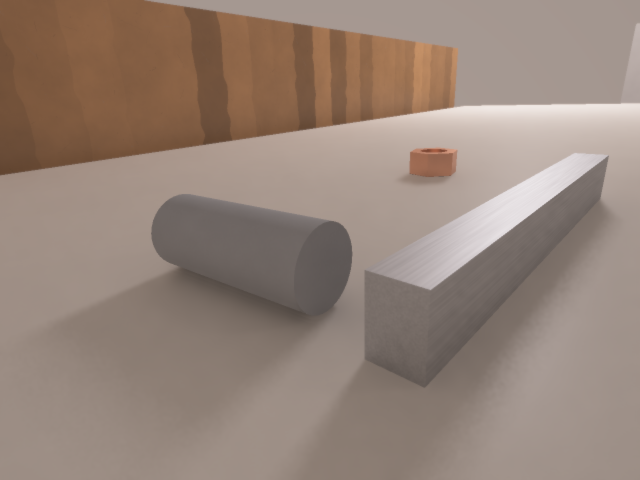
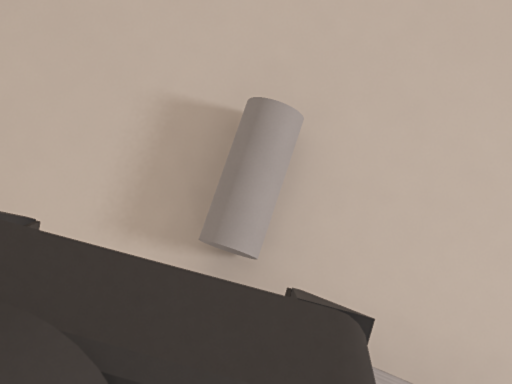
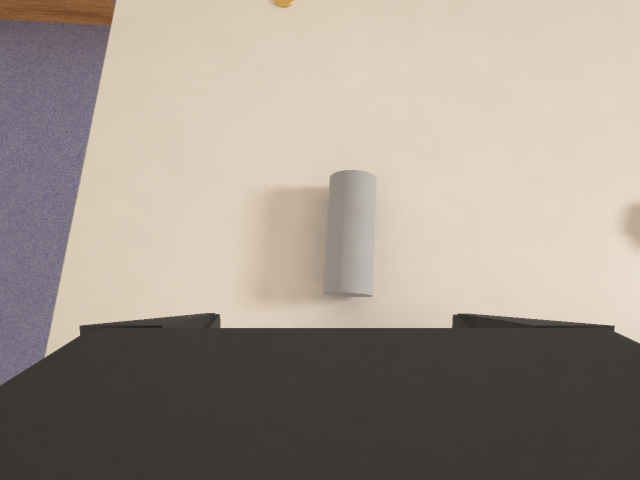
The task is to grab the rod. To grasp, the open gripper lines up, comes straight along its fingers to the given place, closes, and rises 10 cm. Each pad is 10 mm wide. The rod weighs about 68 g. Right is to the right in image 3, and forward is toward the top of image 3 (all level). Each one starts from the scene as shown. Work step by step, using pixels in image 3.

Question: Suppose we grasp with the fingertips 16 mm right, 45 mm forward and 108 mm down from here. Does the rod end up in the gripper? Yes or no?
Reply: Open fingertips: [282, 259] and [415, 260]
Their height above the table: 12 mm
Way in: clear.
The fingers overlap it by 25 mm from their tips.
Width at the pads: 34 mm
Once gripped, the pads press on it head-on.
Weight: about 68 g
Center of mass: [350, 235]
The pads can hold that.
Answer: Yes

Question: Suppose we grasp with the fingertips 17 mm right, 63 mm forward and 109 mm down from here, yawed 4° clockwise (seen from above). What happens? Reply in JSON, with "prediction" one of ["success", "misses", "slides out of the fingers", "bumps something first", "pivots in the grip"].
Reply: Open fingertips: [285, 230] and [415, 239]
Their height above the table: 11 mm
Way in: clear.
The fingers overlap it by 27 mm from their tips.
Width at the pads: 33 mm
Once gripped, the pads press on it head-on.
Weight: about 68 g
Center of mass: [350, 235]
The pads can hold that.
Answer: {"prediction": "success"}
